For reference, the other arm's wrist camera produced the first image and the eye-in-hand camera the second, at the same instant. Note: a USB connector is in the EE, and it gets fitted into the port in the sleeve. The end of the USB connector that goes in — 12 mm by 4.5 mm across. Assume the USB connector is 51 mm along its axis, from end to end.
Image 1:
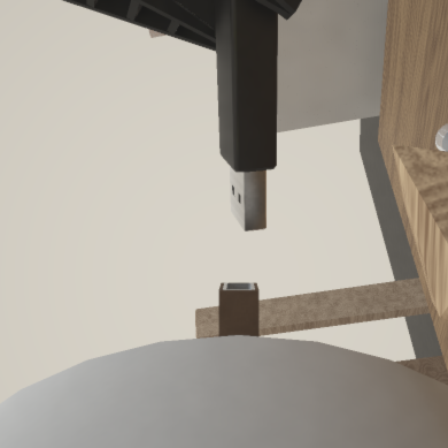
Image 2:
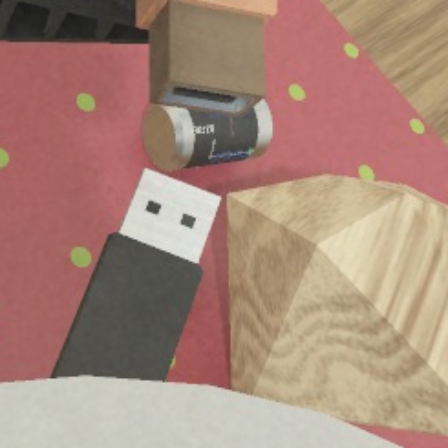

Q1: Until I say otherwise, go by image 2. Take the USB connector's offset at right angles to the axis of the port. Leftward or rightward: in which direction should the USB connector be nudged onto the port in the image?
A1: Rightward
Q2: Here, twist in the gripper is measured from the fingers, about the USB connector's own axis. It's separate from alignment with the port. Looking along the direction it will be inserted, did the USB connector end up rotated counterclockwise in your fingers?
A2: No
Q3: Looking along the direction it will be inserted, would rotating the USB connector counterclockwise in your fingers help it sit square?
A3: Yes
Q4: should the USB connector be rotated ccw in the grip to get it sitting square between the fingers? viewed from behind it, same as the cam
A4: yes
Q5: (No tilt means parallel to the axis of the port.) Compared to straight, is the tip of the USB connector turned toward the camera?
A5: No
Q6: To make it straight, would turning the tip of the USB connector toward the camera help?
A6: Yes
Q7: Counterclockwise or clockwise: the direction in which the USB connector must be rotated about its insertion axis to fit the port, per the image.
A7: clockwise
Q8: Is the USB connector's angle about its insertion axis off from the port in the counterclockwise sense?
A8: Yes.
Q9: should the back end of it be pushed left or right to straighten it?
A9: right
